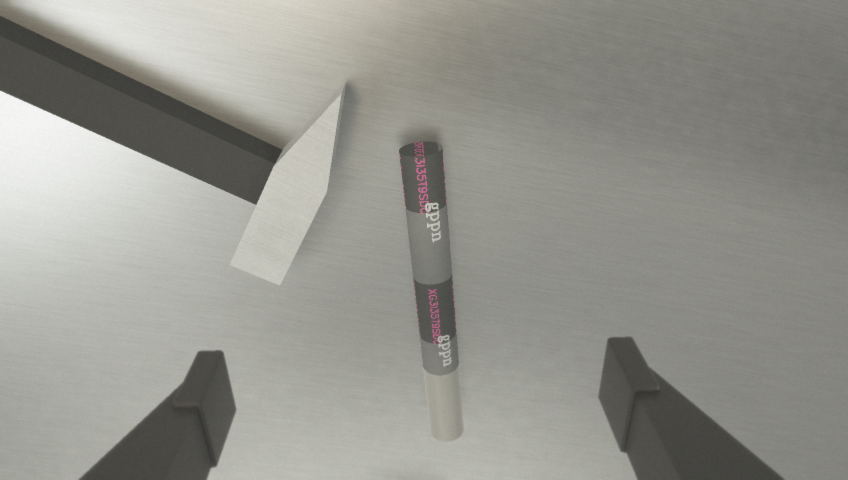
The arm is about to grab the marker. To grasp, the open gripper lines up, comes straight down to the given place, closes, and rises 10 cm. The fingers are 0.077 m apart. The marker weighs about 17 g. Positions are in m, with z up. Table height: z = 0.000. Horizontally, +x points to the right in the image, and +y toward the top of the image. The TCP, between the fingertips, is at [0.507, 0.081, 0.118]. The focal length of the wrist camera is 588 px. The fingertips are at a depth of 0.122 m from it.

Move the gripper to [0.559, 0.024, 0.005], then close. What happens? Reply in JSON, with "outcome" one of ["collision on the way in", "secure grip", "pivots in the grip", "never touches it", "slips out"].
{"outcome": "collision on the way in"}

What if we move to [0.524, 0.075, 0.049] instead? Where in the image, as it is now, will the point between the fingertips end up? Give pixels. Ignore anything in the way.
[468, 241]

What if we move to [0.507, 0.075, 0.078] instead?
[414, 292]

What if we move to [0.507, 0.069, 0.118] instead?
[417, 418]

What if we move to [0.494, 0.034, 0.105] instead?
[370, 478]
